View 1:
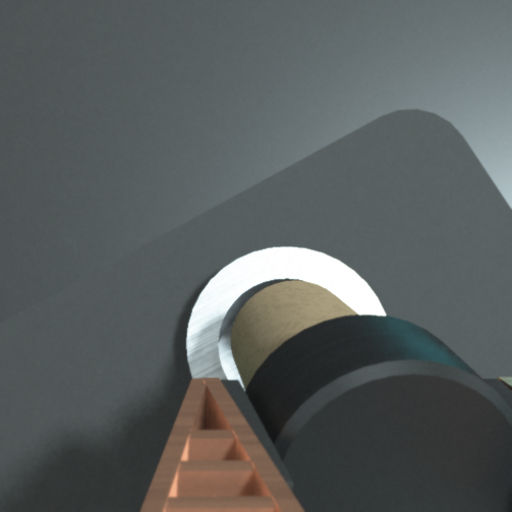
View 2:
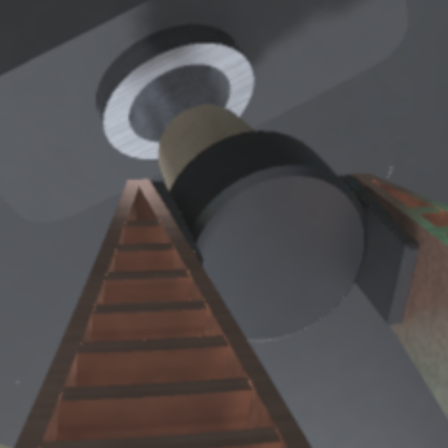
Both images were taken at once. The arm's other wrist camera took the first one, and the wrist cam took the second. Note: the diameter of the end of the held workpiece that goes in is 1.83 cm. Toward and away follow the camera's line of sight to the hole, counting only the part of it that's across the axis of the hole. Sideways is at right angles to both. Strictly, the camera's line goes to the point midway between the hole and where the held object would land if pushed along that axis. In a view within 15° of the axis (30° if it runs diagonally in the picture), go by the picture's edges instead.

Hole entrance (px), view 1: (287, 345)
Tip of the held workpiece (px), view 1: (291, 338)
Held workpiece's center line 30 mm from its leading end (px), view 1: (368, 445)
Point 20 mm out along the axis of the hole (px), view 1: (301, 331)
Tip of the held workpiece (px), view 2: (204, 149)
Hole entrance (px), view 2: (180, 104)
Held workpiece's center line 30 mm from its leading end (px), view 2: (258, 230)
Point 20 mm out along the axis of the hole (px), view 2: (222, 192)
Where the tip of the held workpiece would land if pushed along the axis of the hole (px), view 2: (182, 104)
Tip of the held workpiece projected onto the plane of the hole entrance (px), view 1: (284, 345)
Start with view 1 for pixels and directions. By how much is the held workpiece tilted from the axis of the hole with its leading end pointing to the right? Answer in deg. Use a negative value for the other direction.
-9
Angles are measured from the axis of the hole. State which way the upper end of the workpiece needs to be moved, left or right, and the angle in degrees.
Left, 9 degrees
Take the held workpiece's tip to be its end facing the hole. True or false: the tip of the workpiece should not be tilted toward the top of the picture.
True
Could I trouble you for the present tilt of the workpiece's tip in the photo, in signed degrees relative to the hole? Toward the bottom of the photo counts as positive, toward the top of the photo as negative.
-27°
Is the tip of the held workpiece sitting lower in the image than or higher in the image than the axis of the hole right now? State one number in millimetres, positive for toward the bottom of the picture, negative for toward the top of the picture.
0
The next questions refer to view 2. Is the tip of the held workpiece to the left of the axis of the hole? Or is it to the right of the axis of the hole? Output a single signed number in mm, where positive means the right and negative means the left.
0
